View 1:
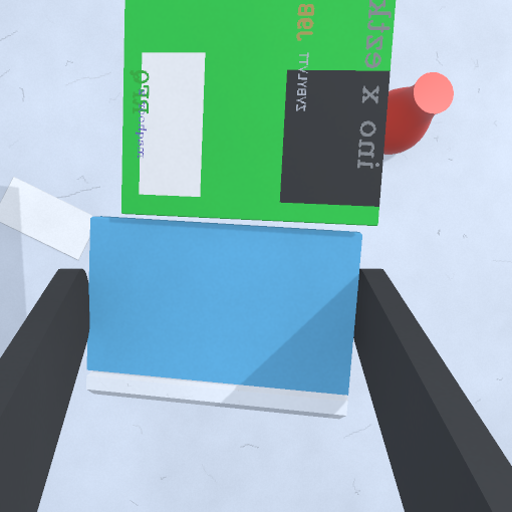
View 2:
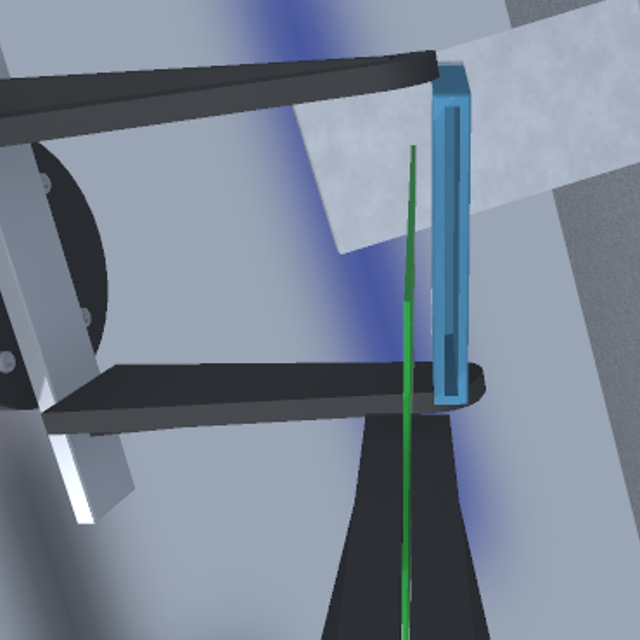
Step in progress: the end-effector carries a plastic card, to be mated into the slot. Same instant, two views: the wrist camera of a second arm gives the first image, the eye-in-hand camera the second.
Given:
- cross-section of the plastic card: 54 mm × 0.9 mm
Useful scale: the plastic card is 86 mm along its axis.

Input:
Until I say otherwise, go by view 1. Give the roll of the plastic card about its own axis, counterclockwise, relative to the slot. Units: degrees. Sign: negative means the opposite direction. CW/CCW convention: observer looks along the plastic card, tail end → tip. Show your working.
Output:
Across its tip, its midline runs from (128, 214) to (370, 225)
Matched to the slot, that would run from (127, 214) to (370, 225)
So it's rolled about 1° clockwise
Answer: -1
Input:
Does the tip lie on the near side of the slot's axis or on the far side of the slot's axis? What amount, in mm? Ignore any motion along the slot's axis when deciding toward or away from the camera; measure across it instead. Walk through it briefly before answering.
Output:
View 1: tip at (245, 219), slot at (224, 224)
View 2: tip at (412, 291), slot at (451, 260)
Let g be the gap along the axis, d the offset away from view 1's camera, and s the offset to the right in view 1
s ≈ 4.4 mm
In view 1 it looks 1.1 mm out along the axis: 1.0 g + 0.04 d = 1.1
In view 2 it looks -8.0 mm across the axis (right is positive): 1.0 d + 0.04 s = -8.0
Solving: g = 1.4 mm, d = -8.2 mm
Answer: 8.2 mm to the near side
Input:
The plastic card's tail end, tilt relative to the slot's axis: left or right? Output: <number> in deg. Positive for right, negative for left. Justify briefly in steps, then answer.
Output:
Tip at (245, 219)
30 mm back along its center line: (252, 70)
If it were straight, that would be at (254, 70)
The difference has a component of 2.0 px left
At about 4.96 px/mm, that's 2.0 / 4.96 = 0.4 mm
Its tail end leans asin(0.4 / 30) = 1° that way, so its tip points right
Answer: -1
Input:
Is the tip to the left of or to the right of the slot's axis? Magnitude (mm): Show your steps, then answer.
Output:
Tip at (245, 219), slot at (224, 224)
Gap along the axis ≈ 1.4 mm
Pushed straight in, it lands at (245, 226)
Its miss has a component of 20.6 px right
Scale that way ≈ 4.64 px/mm
Offset = 20.6 / 4.64 = 4.4 mm
Answer: 4.4 mm right
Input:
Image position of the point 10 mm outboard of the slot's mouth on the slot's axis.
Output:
(227, 178)
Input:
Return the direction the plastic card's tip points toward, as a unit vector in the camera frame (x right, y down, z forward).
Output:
[-0.04, 0.99, 0.16]
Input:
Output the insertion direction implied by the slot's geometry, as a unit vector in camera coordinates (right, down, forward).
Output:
[-0.05, 0.99, 0.15]
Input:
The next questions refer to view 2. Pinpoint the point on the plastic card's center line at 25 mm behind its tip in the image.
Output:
(411, 337)
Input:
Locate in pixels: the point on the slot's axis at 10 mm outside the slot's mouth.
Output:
(453, 277)
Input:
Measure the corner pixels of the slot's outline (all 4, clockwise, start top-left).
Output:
(444, 106), (460, 106), (458, 396), (444, 396)
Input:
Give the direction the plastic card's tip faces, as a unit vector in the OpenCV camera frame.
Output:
[0.01, -0.47, 0.88]
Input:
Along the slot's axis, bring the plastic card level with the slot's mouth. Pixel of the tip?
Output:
(412, 288)
